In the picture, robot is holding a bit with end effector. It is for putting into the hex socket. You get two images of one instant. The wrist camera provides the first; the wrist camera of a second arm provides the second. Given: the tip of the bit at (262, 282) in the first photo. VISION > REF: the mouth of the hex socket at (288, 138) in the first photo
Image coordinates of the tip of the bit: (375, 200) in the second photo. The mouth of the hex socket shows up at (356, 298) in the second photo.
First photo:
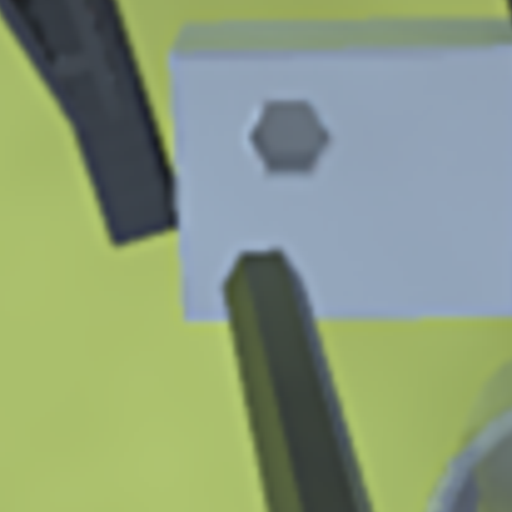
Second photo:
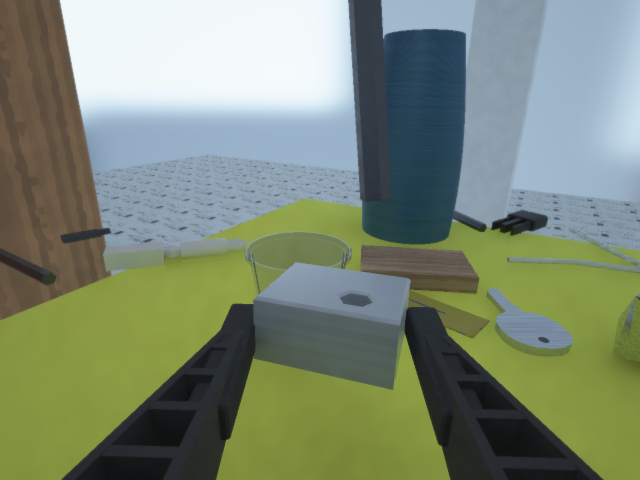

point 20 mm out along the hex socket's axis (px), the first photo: (279, 195)
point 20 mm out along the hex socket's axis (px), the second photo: (361, 212)
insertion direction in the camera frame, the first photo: [0.01, -0.37, 0.93]
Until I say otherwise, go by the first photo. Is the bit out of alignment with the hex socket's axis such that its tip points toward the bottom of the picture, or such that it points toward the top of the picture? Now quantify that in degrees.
up, 5 degrees
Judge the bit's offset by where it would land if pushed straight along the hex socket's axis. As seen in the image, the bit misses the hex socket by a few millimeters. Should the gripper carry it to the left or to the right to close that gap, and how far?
To the right, 1.5 mm
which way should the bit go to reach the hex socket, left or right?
right
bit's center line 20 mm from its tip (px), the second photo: (370, 108)
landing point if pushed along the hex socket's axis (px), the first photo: (273, 212)
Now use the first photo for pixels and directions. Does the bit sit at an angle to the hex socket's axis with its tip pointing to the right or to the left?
left
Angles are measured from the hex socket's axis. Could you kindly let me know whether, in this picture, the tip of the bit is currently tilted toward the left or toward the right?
The tip is tilted toward the left.
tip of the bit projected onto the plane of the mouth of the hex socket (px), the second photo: (368, 287)
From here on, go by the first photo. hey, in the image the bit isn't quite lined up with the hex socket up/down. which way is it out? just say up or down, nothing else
down
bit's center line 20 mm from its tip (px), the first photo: (287, 383)
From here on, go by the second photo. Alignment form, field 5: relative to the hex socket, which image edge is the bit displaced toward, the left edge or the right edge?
Right edge
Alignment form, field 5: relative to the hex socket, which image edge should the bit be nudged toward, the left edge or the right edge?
Left edge
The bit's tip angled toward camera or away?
toward
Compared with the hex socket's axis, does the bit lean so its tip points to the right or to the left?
right
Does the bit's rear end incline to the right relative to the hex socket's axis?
no
